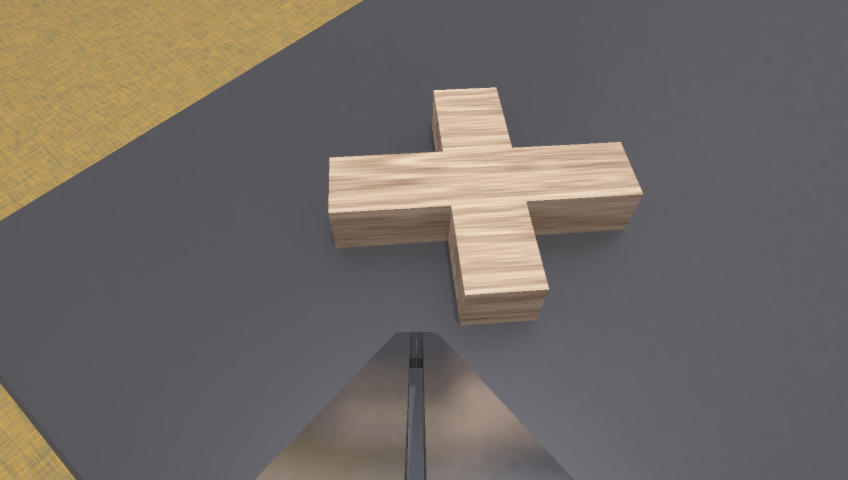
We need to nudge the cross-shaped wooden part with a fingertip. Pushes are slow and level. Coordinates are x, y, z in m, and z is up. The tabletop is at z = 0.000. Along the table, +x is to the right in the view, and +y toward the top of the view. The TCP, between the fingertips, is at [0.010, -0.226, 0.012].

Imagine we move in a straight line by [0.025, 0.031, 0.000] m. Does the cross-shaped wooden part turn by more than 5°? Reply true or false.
true

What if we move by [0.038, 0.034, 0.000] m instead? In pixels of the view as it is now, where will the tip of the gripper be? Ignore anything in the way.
[518, 254]

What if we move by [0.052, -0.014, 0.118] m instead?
[785, 70]
